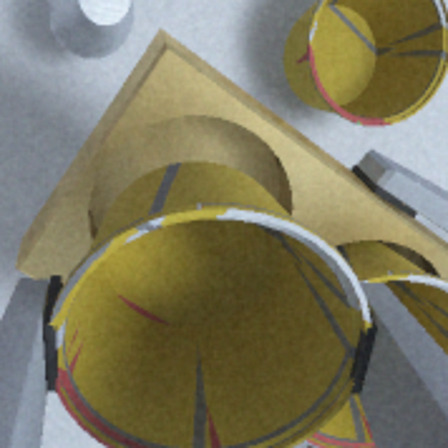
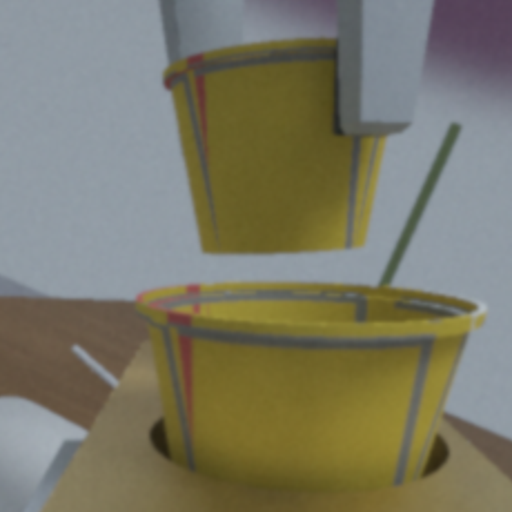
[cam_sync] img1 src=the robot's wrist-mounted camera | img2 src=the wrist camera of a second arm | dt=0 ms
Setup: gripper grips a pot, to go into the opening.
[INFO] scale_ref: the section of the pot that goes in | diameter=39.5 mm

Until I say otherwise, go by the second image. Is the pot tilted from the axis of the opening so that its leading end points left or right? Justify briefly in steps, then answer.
Leading end at (281, 248)
30 mm back along its center line: (282, 109)
If it were straight, that would be at (289, 109)
The difference has a component of 7.4 px left
At about 4.42 px/mm, that's 7.4 / 4.42 = 1.7 mm
Its back end leans asin(1.7 / 30) = 3° that way, so its leading end points right
Final answer: Right

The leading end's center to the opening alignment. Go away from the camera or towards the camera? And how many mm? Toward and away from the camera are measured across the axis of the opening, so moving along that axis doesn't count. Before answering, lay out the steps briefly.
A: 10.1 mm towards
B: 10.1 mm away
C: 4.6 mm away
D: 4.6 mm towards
The second image: leading end at (281, 248), opening at (270, 363)
The first image: leading end at (191, 250), opening at (191, 218)
Let g be the gap along the axis, d the offset away from the second image's camera, and s the offset to the right in the second image
s ≈ 1.2 mm
In the second image it looks 27.9 mm out along the axis: 0.98 g + 0.21 d = 27.9
In the first image it looks 6.6 mm out along the axis: 0.39 g - 0.76 d - 0.52 s = 6.6
Solving: g = 27.5 mm, d = 4.6 mm
Final answer: D
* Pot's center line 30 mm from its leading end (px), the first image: (204, 330)
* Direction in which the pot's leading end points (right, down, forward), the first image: [-0.02, -0.56, 0.82]
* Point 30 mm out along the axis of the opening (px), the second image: (277, 238)
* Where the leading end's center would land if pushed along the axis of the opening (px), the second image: (275, 359)
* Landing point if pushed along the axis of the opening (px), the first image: (180, 203)

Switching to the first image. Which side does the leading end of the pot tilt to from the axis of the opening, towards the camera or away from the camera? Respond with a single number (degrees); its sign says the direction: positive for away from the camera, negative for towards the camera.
-2

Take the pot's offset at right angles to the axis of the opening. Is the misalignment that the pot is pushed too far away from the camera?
No
